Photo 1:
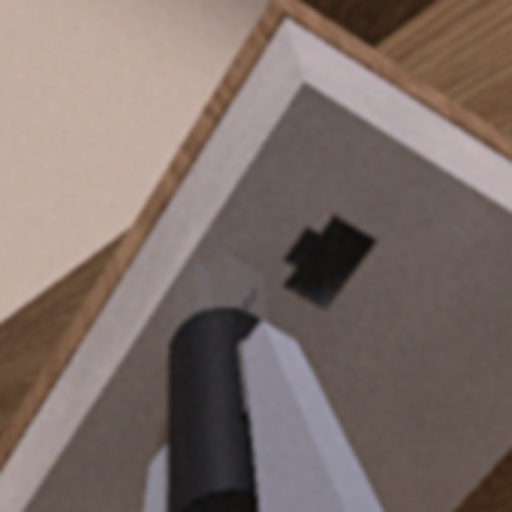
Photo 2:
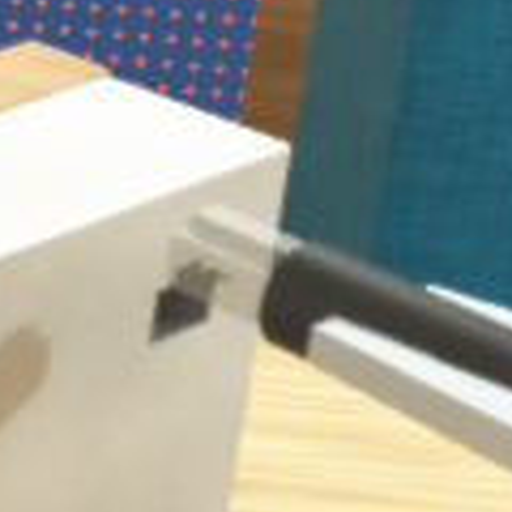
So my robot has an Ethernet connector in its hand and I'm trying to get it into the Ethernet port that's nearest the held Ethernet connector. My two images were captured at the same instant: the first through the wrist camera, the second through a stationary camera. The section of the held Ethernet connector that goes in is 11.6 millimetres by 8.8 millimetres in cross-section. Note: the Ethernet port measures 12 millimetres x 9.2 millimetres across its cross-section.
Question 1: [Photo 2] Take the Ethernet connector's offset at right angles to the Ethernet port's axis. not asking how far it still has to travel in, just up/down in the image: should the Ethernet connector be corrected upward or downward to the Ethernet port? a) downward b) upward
a
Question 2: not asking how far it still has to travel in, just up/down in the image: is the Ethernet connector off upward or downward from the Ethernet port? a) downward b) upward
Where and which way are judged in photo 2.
b
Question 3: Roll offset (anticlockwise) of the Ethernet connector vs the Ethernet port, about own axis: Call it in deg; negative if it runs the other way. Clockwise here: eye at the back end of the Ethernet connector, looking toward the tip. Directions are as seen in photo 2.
-2.2
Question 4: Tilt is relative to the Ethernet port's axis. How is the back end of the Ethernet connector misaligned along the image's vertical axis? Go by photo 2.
Tilted down
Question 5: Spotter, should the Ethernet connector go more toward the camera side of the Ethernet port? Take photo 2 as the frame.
No
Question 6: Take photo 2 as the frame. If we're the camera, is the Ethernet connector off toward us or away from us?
toward us
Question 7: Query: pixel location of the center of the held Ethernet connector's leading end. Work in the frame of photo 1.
(218, 294)
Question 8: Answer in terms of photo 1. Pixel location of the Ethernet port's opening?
(329, 263)
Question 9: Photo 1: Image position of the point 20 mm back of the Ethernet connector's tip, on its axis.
(223, 373)
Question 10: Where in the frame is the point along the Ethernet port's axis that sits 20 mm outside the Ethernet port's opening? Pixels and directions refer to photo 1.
(346, 330)
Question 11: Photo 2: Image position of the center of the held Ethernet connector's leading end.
(196, 248)
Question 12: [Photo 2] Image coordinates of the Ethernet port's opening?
(182, 305)
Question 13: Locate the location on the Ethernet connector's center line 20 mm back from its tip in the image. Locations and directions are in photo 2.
(325, 307)
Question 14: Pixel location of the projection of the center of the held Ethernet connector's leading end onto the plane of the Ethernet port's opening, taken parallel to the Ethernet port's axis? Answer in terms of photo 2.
(152, 230)
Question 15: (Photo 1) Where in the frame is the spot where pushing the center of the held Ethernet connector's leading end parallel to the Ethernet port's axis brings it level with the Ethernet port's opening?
(217, 272)
